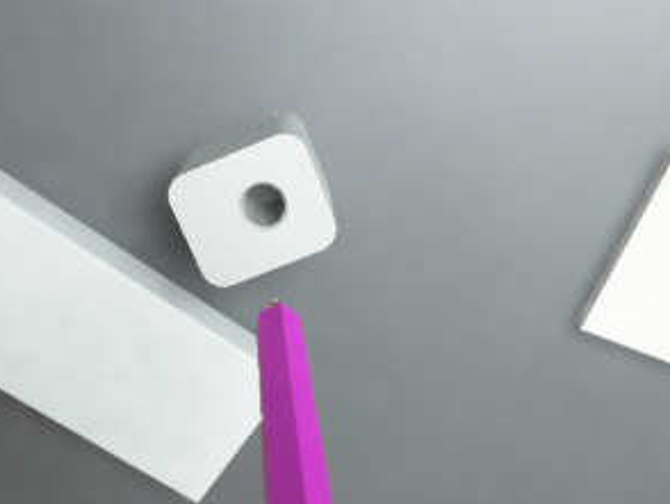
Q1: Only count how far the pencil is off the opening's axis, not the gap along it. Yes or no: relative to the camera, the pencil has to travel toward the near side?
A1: Yes
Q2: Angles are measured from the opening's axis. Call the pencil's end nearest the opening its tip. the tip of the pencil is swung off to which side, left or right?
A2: left
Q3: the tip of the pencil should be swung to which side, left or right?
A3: right
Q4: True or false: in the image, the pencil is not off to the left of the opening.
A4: True
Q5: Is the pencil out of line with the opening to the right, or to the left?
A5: right
